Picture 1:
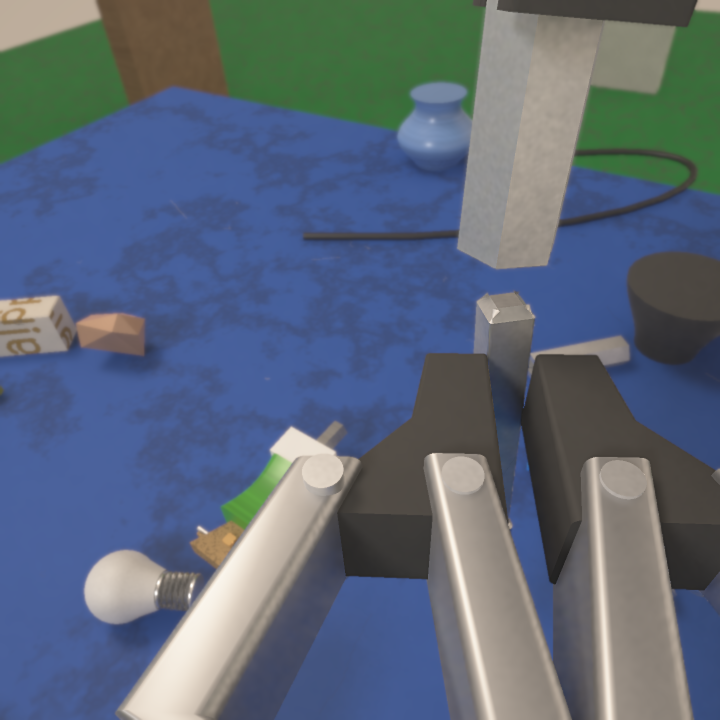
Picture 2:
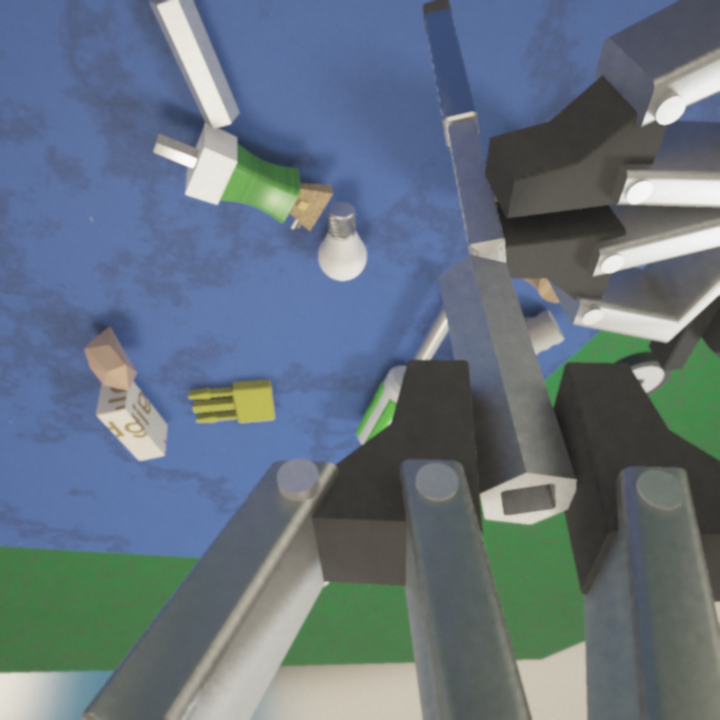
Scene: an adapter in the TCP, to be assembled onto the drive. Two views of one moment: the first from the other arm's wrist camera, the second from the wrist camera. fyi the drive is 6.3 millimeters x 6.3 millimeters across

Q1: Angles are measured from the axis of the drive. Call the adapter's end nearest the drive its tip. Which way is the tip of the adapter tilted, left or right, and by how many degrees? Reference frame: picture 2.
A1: Left, 3 degrees
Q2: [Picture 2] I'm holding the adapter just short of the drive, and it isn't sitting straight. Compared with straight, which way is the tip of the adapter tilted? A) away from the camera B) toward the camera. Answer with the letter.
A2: A
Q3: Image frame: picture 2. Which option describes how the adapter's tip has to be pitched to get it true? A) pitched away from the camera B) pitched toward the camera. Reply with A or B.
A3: B
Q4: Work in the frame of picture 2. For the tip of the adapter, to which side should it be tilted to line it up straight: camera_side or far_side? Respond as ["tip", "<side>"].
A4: ["tip", "camera_side"]
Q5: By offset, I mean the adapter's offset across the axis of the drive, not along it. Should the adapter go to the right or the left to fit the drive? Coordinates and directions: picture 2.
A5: It should go to the right.
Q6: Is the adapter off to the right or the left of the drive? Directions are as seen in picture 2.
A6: It's off to the left.
